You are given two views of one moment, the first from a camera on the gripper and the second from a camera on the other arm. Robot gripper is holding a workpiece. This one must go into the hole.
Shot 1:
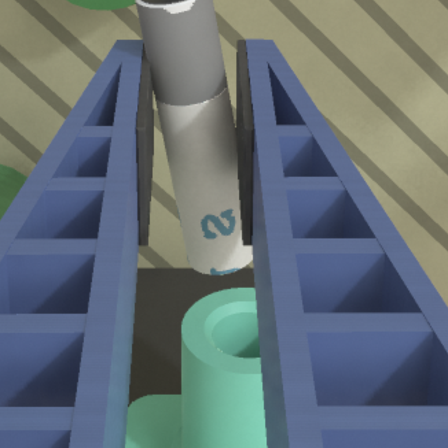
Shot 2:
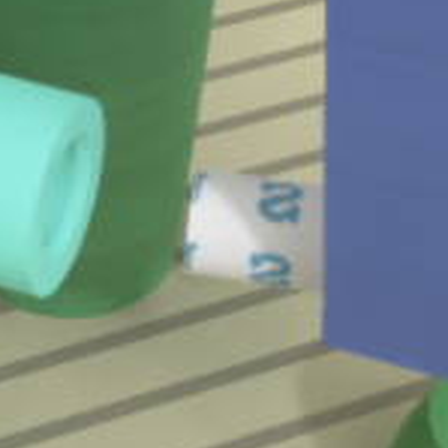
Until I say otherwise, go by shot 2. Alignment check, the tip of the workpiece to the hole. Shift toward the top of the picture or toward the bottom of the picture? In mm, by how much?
down, 1.0 mm

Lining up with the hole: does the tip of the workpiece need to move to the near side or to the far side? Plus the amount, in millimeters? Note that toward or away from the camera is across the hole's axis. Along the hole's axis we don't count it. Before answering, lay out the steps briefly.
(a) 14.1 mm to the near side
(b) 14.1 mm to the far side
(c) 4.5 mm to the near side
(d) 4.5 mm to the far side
Shot 2: tip at [190, 220], hole at [67, 197]
Shot 1: tip at [222, 255], hole at [247, 328]
Let g be the gap along the axis, d the offset away from shot 2's camera, and s the offset downward in shot 2
s ≈ -1.0 mm
In shot 2 it looks 12.4 mm out along the axis: 0.96 g + 0.27 d = 12.4
In shot 1 it looks -4.0 mm across the axis (right is positive): -0.75 d + 0.66 s = -4.0
Solving: g = 11.7 mm, d = 4.5 mm
Final answer: c

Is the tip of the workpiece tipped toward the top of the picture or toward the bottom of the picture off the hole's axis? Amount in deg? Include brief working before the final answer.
Tip at [190, 220]
10 mm back along its center line: [290, 234]
If it were straight, that would be at [287, 245]
The difference has a component of 11.8 px toward the top of the picture
At about 10.18 px/mm, that's 11.8 / 10.18 = 1.2 mm
Its rear end leans asin(1.2 / 10) = 7° that way, so its tip points toward the bottom of the picture
Final answer: down, 7°

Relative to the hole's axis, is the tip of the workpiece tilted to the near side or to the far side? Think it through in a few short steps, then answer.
If it were straight, the workpiece would be seen about 78° from end-on
It's seen about 84° from end-on
Its rear end leans 84 - 78 = 6° to the far side, so its tip points to the near side
Final answer: near side
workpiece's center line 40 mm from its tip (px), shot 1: [176, 15]
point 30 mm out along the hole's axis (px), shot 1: [250, 156]
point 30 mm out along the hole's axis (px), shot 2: [362, 276]
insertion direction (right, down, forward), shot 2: [-0.94, -0.26, 0.23]
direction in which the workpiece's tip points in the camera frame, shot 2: [-0.98, -0.14, 0.12]
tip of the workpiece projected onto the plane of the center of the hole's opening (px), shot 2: [81, 191]
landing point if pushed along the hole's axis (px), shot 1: [222, 318]
